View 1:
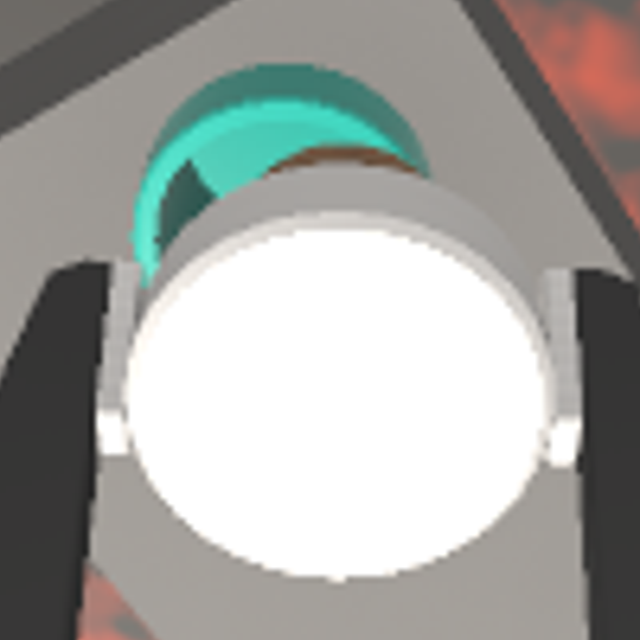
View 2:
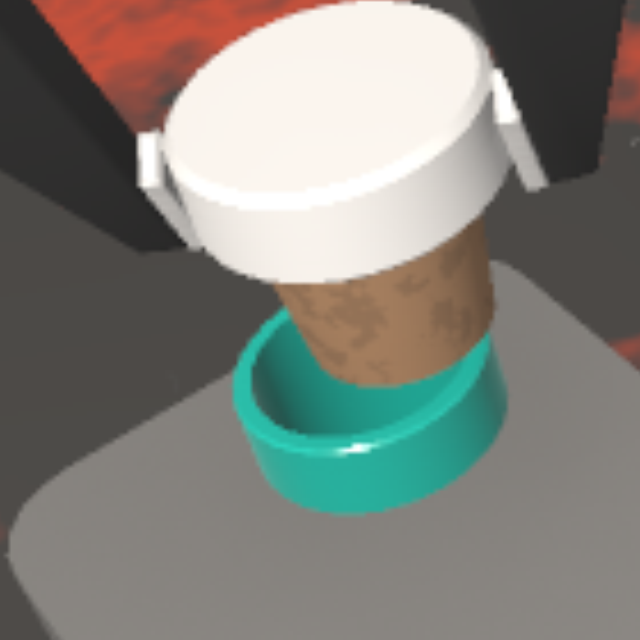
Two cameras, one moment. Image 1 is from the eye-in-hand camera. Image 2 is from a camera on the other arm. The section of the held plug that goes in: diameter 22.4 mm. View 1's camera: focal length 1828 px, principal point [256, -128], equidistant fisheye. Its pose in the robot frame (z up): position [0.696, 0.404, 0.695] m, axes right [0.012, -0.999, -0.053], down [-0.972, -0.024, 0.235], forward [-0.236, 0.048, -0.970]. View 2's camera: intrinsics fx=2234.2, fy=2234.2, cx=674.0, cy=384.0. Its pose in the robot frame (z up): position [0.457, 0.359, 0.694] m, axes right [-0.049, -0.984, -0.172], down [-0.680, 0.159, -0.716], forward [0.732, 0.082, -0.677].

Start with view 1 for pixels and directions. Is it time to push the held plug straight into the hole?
No. Move the held plug 5.2 mm left and 1.2 mm away from the camera. Then guide it straight in.
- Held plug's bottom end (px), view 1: [343, 244]
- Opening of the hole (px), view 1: [283, 240]
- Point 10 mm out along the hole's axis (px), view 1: [279, 290]
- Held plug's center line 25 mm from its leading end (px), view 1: [340, 387]
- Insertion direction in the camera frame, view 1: [0.05, -0.24, 0.97]
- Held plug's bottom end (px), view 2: [402, 320]
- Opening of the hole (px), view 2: [359, 357]
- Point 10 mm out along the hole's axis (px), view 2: [332, 283]
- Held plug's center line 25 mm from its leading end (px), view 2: [334, 124]
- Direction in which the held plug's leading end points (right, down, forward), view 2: [0.17, 0.72, 0.68]
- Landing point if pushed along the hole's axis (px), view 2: [410, 341]
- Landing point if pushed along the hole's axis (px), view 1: [343, 230]
